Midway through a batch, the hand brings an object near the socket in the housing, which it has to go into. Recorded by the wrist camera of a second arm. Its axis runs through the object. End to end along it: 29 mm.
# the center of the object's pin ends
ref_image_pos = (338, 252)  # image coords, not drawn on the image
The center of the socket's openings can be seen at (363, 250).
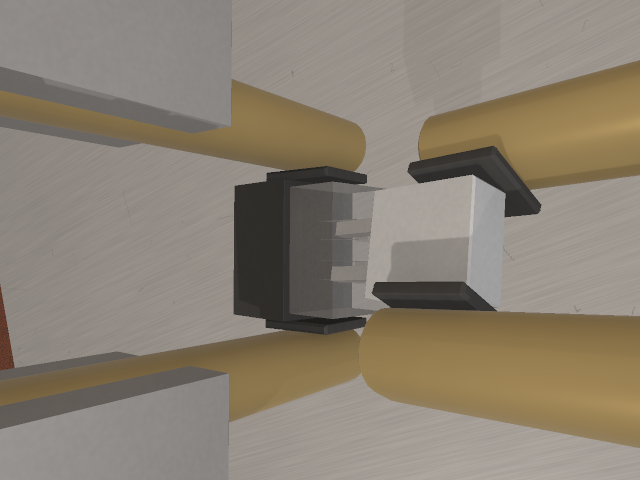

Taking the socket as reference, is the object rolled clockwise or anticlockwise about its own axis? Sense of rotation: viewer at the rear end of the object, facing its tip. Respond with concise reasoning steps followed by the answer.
Across its tip, its midline runs from (335, 281) to (341, 223)
Matched to the socket, that would run from (339, 281) to (337, 222)
So it's rolled about 11° clockwise
Answer: Clockwise
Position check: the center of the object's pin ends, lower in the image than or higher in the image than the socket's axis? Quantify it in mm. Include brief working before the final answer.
Tip at (338, 252), socket at (363, 250)
Gap along the axis ≈ 2.2 mm
Pushed straight in, it lands at (329, 252)
Its miss has a component of 2.0 px toward the bottom of the picture
Scale that way ≈ 5.41 px/mm
Offset = 2.0 / 5.41 = 0.4 mm
Answer: Lower, 0.4 mm
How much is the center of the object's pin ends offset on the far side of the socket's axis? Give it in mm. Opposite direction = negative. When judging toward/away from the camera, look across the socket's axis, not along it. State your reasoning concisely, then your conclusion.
Tip at (338, 252), socket at (363, 250)
Gap along the axis ≈ 2.2 mm
Pushed straight in, it lands at (329, 252)
Its miss has a component of 33.7 px nearer to the camera
Scale that way ≈ 3.69 px/mm
Offset = 33.7 / 3.69 = 9.1 mm
Answer: -9.1
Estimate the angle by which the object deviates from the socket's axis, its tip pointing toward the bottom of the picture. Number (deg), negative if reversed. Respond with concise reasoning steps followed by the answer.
Tip at (338, 252)
20 mm back along its center line: (434, 246)
If it were straight, that would be at (435, 252)
The difference has a component of 6.8 px toward the top of the picture
At about 6.7 px/mm, that's 6.8 / 6.7 = 1.0 mm
Its rear end leans asin(1.0 / 20) = 3° that way, so its tip points toward the bottom of the picture
Answer: +3
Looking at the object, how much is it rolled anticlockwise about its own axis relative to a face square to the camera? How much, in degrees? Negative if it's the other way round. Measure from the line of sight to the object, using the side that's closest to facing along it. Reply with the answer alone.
-14
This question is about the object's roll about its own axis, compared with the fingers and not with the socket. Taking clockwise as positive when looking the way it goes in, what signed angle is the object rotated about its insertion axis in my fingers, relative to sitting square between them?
-16°
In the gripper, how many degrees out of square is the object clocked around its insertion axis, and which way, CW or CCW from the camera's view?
16° CCW
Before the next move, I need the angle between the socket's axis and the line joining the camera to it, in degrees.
49 deg
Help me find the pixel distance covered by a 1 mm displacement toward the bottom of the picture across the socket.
5.2
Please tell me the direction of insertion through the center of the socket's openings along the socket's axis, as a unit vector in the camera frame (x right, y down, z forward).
[-0.70, 0.01, 0.72]
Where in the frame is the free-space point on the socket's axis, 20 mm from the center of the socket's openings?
(455, 250)
